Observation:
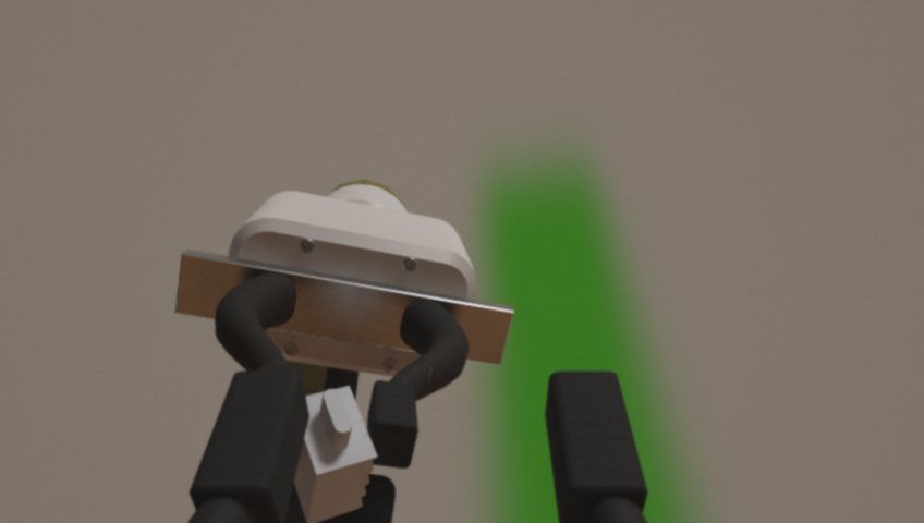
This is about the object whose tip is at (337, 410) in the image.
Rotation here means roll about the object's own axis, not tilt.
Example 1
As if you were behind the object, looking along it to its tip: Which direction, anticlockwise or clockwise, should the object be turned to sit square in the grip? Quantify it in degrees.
anticlockwise, 26°
